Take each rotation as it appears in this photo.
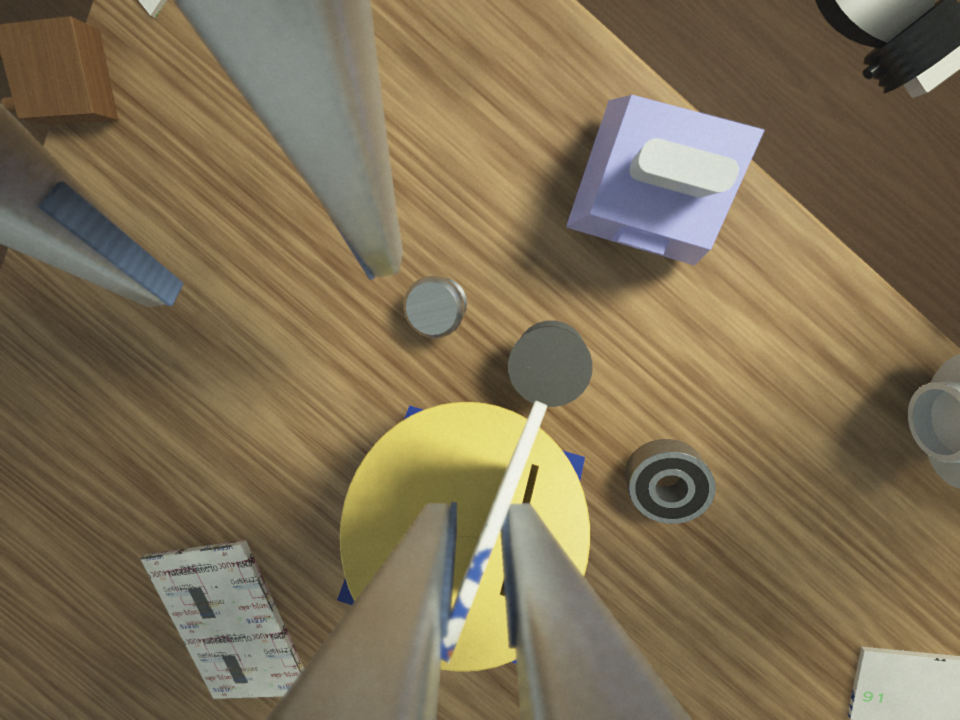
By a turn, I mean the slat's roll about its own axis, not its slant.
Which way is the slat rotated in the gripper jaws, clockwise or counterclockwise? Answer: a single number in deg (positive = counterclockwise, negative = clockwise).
-23
